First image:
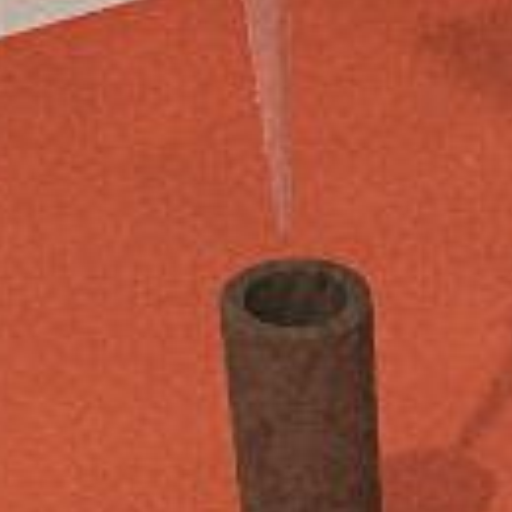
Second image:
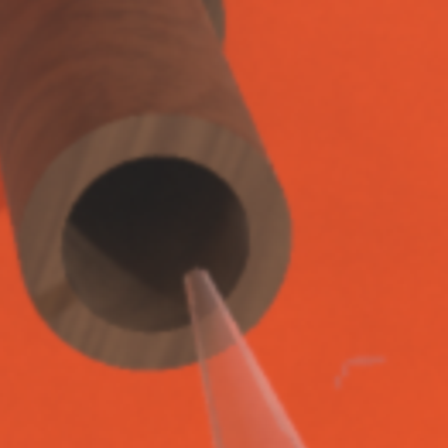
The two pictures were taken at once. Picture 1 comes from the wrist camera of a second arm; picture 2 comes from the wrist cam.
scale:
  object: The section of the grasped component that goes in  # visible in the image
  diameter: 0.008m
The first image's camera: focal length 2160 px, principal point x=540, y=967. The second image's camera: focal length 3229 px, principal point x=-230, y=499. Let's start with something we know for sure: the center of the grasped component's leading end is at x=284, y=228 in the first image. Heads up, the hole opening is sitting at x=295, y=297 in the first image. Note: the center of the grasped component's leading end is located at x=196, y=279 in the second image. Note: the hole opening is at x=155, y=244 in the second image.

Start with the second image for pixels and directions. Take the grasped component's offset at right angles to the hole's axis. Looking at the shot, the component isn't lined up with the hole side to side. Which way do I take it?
Left

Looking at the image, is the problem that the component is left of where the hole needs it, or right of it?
It's right of it.

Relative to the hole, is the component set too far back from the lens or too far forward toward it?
Too far forward toward the lens, 0.9 mm.

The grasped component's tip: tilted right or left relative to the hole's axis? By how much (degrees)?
0°
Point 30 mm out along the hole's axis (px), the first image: x=279, y=70
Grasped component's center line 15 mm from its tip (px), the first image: x=275, y=112
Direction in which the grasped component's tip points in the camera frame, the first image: [-0.01, 0.66, 0.75]
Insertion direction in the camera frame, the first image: [-0.02, 0.67, 0.75]
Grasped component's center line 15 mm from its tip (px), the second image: x=226, y=362
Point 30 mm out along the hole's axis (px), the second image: x=206, y=408
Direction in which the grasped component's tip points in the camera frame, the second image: [-0.01, -0.42, 0.91]
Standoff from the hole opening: 11.0 mm
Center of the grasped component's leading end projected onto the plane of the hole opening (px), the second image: x=178, y=225
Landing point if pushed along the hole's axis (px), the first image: x=290, y=306
